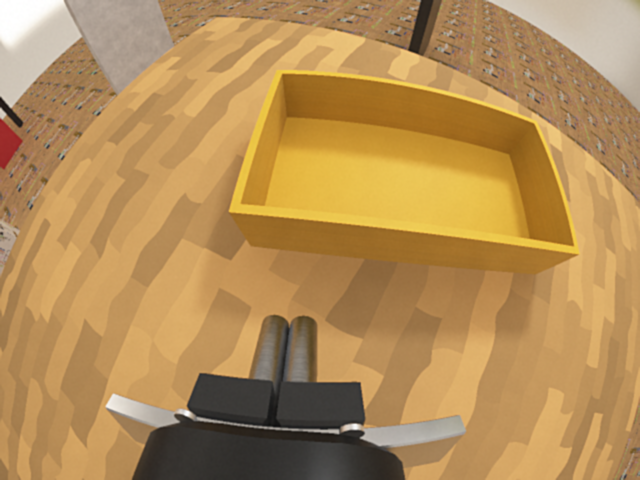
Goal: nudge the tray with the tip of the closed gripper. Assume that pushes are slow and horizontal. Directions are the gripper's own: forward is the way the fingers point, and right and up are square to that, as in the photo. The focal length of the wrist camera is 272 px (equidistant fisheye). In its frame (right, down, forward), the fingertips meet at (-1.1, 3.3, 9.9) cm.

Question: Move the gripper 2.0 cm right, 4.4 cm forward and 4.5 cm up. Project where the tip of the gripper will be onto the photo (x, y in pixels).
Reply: (341, 183)

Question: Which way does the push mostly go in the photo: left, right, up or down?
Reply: up

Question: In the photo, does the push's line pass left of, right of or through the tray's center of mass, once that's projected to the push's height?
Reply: Left of it

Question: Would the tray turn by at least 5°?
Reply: Yes
